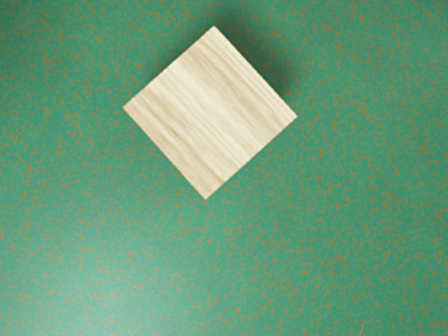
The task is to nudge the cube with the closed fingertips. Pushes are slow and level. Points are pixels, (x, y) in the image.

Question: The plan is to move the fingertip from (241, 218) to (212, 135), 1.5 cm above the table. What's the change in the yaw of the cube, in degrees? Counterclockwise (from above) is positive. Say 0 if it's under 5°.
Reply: 0
